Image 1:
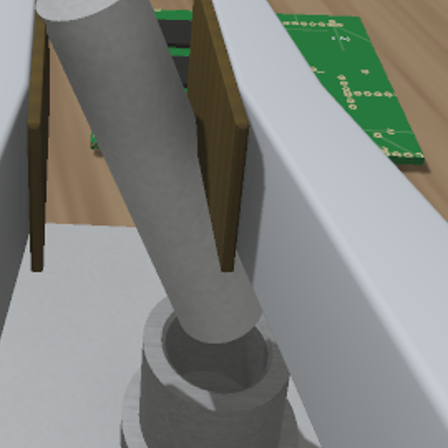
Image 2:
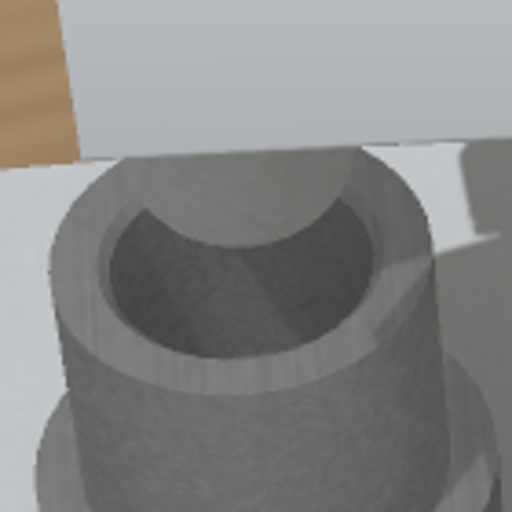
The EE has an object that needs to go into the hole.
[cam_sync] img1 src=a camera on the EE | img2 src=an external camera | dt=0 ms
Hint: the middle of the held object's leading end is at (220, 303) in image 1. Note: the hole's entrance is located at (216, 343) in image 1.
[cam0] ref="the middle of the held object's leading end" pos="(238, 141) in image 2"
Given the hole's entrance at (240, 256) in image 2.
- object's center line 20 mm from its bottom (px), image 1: (158, 158)
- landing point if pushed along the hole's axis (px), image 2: (253, 257)
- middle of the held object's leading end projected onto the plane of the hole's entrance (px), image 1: (216, 347)

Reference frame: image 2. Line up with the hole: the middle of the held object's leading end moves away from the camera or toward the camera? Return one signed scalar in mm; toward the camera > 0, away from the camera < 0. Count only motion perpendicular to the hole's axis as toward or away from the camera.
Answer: -0.1

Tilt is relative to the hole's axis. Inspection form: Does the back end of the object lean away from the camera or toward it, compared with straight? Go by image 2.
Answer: The back end leans 21° toward the camera.

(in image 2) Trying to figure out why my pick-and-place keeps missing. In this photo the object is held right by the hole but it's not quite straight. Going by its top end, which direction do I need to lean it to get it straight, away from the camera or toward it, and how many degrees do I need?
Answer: Away from the camera, 21°

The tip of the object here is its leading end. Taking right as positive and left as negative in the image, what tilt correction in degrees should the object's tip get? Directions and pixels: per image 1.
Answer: -20°

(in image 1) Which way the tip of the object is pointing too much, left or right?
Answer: It points too much to the right.
